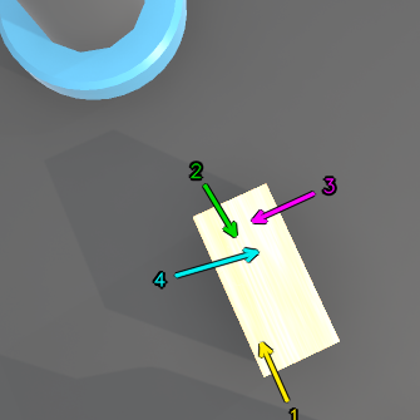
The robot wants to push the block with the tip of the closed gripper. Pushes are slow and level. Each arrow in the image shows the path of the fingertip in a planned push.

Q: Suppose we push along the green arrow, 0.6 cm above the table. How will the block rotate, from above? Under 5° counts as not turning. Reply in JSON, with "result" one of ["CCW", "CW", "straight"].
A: {"result": "straight"}
